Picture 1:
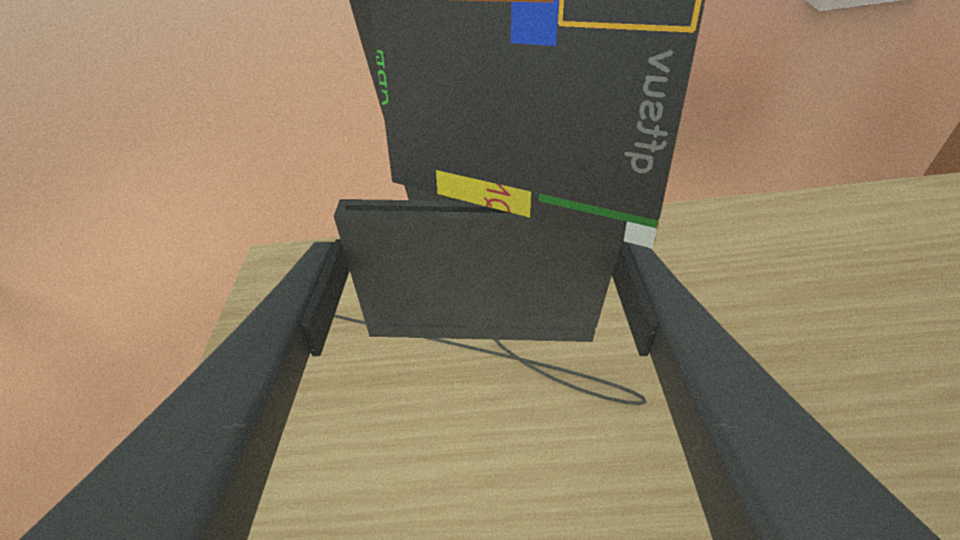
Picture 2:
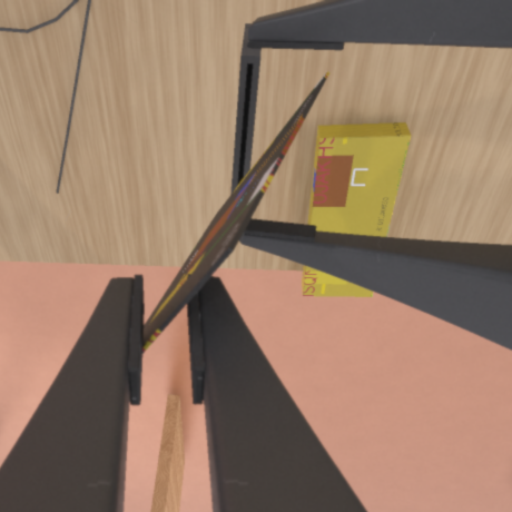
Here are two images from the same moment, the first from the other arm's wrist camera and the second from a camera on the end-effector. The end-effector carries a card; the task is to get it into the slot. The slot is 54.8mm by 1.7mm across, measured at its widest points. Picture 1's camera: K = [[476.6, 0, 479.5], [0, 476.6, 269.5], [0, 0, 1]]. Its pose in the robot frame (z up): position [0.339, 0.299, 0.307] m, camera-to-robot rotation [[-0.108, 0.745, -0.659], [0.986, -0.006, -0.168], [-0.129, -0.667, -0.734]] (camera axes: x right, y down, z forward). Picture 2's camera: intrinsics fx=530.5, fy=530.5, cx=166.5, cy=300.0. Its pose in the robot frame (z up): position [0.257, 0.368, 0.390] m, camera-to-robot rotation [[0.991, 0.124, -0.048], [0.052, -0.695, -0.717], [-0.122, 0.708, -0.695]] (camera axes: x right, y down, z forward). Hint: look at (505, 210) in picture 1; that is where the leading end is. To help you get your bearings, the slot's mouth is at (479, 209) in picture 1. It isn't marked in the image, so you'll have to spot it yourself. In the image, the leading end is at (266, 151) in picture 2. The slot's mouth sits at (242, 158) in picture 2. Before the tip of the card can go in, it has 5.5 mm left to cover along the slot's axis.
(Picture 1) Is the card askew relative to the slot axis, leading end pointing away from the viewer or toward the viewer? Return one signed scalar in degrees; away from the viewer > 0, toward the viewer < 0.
-14
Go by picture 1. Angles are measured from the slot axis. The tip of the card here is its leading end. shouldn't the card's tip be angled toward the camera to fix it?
no
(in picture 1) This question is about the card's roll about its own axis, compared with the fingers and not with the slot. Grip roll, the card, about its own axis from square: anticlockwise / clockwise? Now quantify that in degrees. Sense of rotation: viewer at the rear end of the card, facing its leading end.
clockwise, 30°
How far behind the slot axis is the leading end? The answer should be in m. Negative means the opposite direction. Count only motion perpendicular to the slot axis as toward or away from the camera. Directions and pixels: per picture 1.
-0.0068
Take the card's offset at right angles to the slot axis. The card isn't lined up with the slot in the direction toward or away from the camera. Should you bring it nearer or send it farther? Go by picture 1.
Farther
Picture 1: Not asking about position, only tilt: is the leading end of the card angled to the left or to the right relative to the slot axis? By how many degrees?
right, 1°
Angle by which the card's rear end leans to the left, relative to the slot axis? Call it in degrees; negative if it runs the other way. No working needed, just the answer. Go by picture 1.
1
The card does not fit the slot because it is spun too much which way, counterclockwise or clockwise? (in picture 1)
clockwise
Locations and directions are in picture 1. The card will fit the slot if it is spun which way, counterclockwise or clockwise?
counterclockwise
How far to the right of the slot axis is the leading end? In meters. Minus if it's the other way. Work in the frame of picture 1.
0.0049
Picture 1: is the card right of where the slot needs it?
yes
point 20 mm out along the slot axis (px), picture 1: (479, 119)
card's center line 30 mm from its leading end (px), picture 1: (507, 29)
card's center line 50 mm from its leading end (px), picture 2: (212, 239)
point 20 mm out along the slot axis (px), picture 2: (239, 188)
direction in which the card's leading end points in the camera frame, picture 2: [0.38, -0.59, 0.71]
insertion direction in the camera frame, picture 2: [0.14, -0.61, 0.78]
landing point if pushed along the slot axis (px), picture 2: (266, 144)
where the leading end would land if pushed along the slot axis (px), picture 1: (504, 232)
